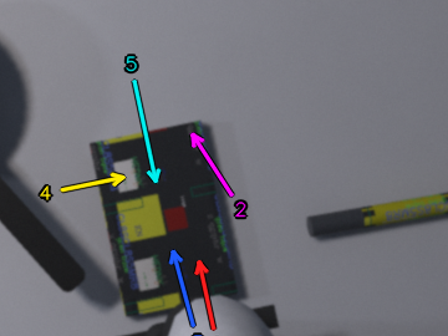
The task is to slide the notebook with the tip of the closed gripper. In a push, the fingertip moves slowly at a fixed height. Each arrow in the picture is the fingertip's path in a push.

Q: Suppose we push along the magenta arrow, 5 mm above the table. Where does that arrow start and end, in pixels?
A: From (231, 194) to (192, 134)

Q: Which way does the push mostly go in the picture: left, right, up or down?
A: up

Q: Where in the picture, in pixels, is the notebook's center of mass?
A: (162, 218)

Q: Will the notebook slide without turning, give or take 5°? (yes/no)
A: no
